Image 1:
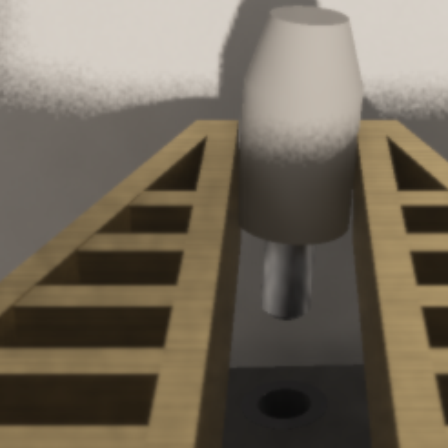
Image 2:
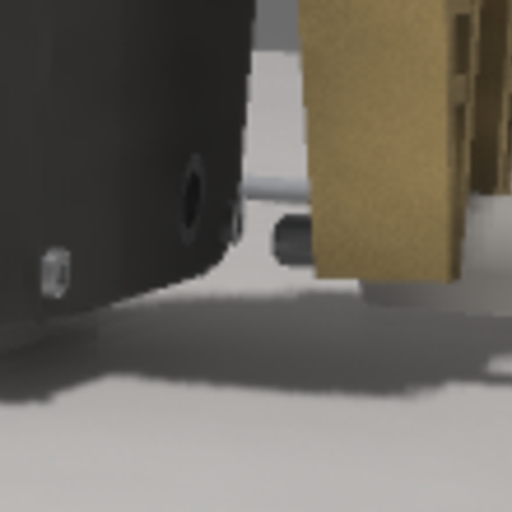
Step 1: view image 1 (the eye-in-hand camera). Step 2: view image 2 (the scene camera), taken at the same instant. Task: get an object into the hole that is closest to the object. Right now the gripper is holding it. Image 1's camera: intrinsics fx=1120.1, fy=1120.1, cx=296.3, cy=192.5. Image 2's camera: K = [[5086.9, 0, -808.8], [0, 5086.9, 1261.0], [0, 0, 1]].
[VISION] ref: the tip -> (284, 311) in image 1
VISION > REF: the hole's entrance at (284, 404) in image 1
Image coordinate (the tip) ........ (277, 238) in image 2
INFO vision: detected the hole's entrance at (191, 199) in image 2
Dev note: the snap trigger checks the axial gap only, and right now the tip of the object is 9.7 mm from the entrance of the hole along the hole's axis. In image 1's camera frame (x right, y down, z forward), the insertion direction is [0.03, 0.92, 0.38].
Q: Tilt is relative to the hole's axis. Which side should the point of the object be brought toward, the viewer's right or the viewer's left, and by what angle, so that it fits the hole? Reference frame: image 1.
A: The viewer's right, 6.0°
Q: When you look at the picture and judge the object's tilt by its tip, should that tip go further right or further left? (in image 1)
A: The tip should go further right.
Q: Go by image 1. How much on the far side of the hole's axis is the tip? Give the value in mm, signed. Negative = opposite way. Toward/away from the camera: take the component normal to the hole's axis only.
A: 3.4
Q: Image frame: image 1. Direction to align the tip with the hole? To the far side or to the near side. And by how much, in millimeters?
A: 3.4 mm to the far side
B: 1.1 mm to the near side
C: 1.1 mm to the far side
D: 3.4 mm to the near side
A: D
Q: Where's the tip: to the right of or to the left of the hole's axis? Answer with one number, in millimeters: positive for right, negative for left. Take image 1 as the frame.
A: 0.4
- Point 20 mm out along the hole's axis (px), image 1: (278, 239)
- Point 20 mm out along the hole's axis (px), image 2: (379, 212)
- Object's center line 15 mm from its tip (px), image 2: (415, 249)
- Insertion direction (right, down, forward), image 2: [-0.90, -0.15, 0.41]
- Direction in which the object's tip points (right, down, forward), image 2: [-0.85, -0.17, 0.50]
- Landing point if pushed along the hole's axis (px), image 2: (187, 232)
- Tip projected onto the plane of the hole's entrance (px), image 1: (287, 387)
